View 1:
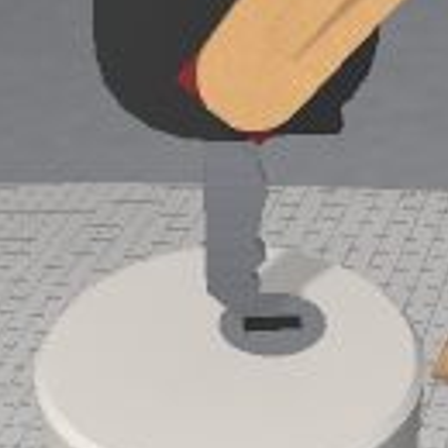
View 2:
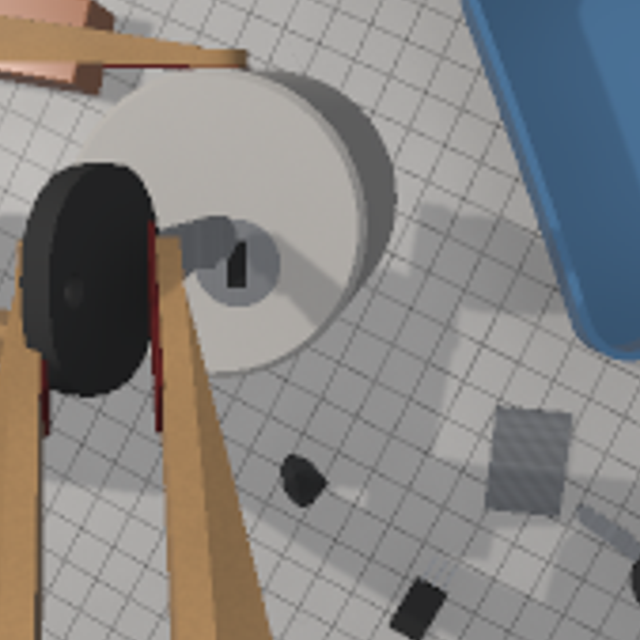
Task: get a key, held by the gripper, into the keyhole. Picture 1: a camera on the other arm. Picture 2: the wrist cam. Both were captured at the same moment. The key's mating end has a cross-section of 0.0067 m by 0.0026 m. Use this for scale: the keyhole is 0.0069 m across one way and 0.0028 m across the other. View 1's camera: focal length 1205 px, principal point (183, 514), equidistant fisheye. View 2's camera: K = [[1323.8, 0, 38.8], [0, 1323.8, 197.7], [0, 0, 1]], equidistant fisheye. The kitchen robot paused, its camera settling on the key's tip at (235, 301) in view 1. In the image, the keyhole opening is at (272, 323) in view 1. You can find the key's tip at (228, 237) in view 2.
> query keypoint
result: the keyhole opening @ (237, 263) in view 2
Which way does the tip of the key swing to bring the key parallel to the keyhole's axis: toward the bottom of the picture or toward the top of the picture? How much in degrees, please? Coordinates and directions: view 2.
Down, 1°
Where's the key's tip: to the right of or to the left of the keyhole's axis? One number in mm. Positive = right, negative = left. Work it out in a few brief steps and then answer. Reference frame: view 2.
Tip at (228, 237), keyhole at (237, 263)
Gap along the axis ≈ 3.8 mm
Pushed straight in, it lands at (234, 234)
Its miss has a component of 3.6 px left
Scale that way ≈ 6.85 px/mm
Offset = 3.6 / 6.85 = 0.5 mm
Final answer: -0.5
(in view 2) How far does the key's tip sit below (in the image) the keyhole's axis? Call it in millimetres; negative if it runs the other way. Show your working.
Tip at (228, 237), keyhole at (237, 263)
Gap along the axis ≈ 3.8 mm
Pushed straight in, it lands at (234, 234)
Its miss has a component of 29.4 px toward the top of the picture
Scale that way ≈ 6.97 px/mm
Offset = 29.4 / 6.97 = 4.2 mm
Final answer: -4.2
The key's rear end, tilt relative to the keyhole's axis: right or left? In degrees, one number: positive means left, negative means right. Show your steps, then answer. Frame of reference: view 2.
Tip at (228, 237)
50 mm back along its center line: (40, 296)
If it were straight, that would be at (123, 292)
The difference has a component of 85.5 px left
At about 9.02 px/mm, that's 85.5 / 9.02 = 9.5 mm
Its rear end leans asin(9.5 / 50) = 11° that way, so its tip points right
Final answer: +11
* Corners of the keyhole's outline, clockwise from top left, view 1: (242, 318), (300, 314), (303, 328), (244, 332)
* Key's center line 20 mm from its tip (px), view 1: (236, 167)
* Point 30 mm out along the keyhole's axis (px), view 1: (268, 91)
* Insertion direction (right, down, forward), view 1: [0.06, 0.70, 0.71]
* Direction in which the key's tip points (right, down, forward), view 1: [0.03, 0.55, 0.83]
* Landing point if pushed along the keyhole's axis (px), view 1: (236, 327)
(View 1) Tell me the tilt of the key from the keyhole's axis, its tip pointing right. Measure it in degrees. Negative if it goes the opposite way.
-2
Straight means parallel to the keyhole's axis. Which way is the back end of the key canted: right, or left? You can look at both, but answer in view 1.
It's canted right.
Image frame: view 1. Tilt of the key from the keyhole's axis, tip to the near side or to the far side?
Far side
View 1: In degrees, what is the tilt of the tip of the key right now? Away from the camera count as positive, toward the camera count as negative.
+11°
